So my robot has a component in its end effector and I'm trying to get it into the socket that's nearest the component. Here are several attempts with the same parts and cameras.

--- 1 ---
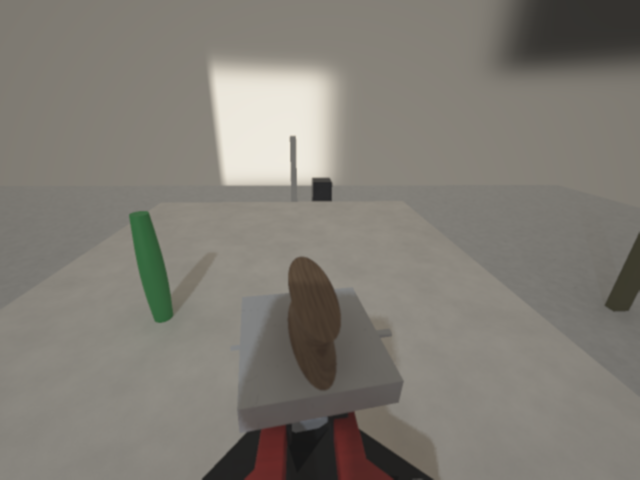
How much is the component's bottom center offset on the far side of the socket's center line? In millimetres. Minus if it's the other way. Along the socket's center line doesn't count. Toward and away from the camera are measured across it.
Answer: -1
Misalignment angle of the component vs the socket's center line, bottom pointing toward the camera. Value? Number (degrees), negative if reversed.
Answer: -1.5
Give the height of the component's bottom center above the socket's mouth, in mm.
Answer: 13 mm

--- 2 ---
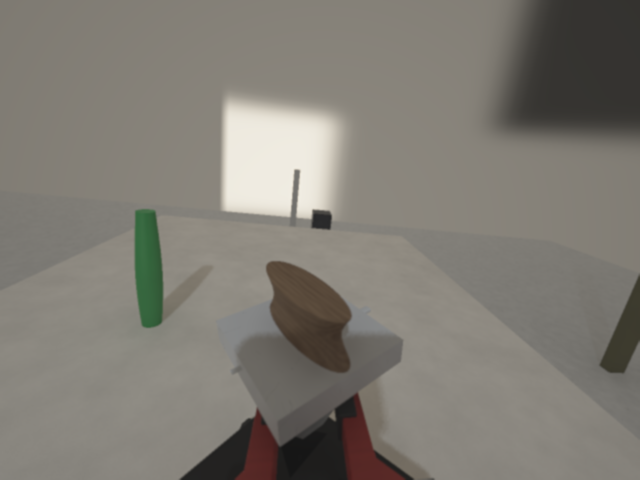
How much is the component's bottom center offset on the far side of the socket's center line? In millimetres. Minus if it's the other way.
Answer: 6
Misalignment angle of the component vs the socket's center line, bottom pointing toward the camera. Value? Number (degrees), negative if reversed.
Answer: -6.0
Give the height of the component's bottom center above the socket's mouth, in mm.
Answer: 4 mm

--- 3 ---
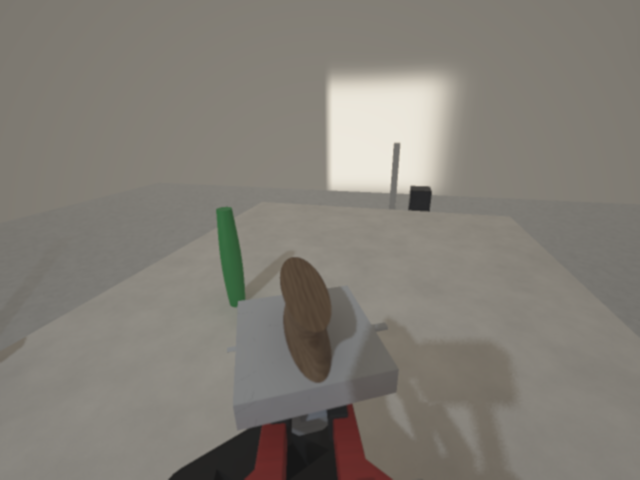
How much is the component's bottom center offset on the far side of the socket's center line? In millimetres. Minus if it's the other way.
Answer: 4
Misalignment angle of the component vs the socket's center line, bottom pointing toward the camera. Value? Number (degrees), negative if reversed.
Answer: 0.0
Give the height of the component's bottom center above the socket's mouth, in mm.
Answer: 12 mm

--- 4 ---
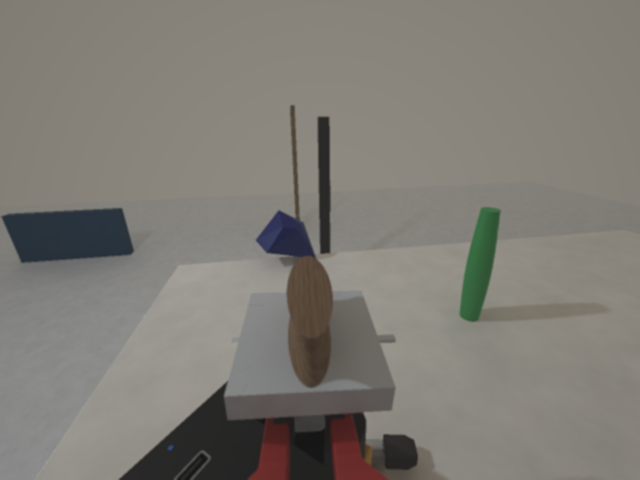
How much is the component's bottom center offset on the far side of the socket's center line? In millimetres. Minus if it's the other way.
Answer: 3
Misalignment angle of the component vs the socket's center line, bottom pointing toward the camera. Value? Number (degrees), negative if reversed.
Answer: -1.6
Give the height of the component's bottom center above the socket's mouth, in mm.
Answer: 3 mm

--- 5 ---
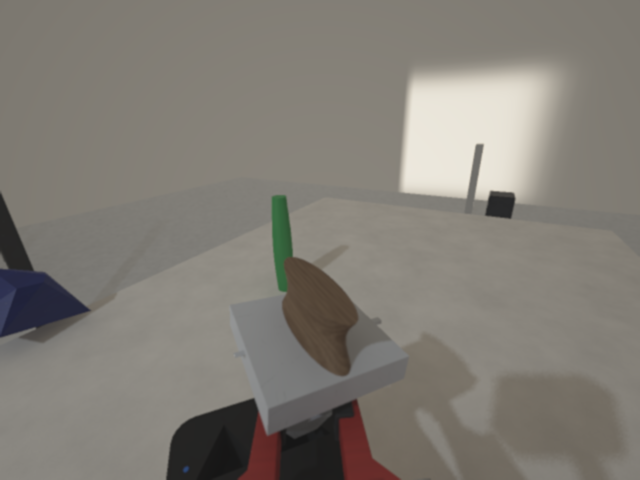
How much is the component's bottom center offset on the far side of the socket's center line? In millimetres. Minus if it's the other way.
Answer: -2
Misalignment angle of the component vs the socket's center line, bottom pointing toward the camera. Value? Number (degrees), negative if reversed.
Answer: 0.7
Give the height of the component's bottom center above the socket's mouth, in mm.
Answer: 3 mm

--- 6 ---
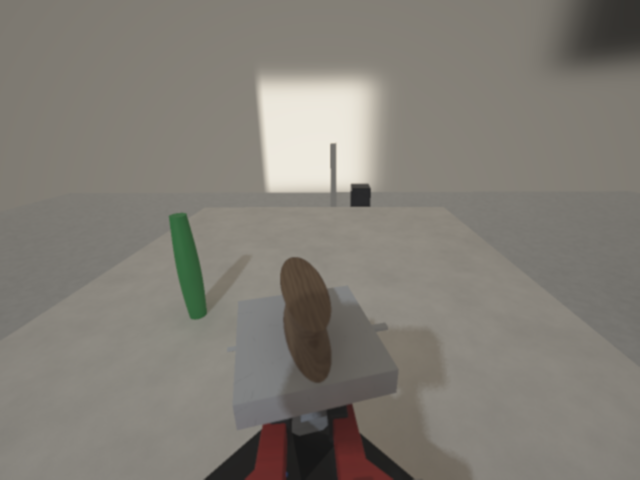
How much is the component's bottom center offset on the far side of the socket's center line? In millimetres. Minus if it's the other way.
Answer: 3
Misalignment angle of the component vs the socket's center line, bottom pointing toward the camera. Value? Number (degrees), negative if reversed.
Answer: 0.0
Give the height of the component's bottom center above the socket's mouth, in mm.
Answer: 11 mm

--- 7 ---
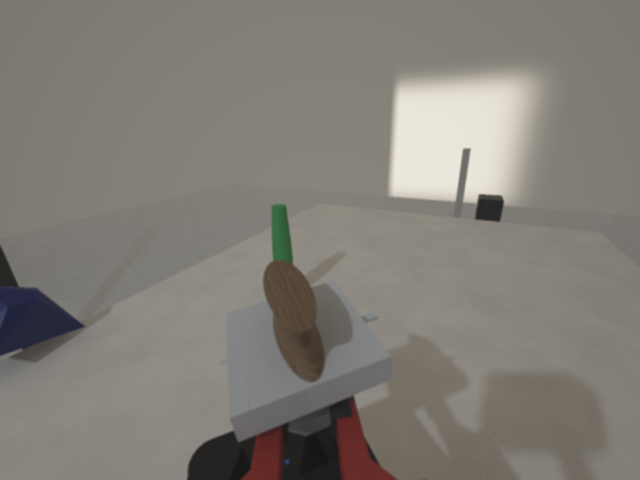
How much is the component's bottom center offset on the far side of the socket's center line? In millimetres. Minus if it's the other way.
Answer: 5
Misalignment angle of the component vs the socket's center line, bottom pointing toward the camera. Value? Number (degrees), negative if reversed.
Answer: -1.7
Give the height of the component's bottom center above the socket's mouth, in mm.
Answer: 8 mm

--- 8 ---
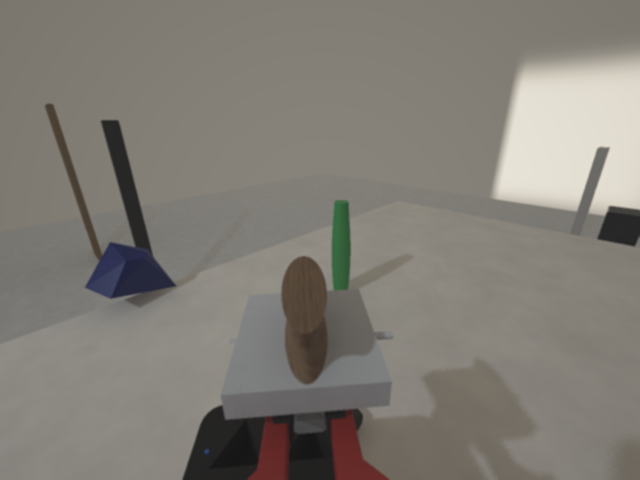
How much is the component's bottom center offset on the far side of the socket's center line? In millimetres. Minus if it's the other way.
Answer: 0
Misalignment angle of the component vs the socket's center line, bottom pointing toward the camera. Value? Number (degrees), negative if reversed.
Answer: 0.0
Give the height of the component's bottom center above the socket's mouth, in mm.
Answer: 12 mm
